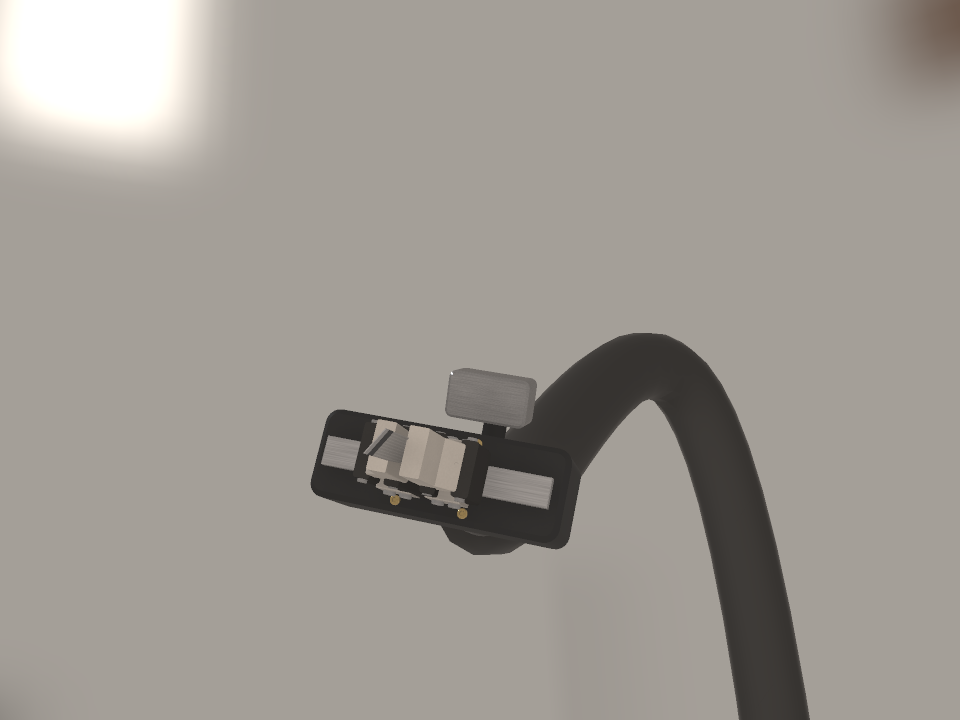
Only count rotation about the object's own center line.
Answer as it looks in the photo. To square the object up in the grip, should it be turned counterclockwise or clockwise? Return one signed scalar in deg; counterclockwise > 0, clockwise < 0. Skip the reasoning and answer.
31
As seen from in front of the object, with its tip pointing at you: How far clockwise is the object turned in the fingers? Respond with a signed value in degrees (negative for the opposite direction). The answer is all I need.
31
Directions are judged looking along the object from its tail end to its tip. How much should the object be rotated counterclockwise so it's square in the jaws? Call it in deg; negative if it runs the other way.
-31
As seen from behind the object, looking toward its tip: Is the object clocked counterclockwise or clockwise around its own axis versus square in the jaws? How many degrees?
Counterclockwise, 31°
